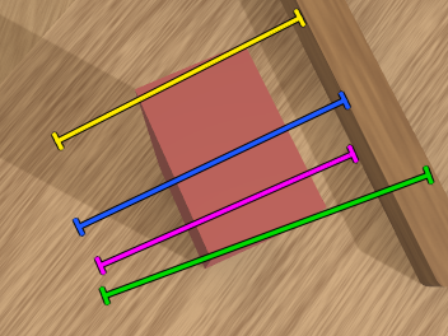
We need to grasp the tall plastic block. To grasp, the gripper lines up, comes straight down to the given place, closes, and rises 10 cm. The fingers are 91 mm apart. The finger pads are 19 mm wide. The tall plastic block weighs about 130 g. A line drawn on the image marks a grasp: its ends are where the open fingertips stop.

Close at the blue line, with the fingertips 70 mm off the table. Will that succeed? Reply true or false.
true
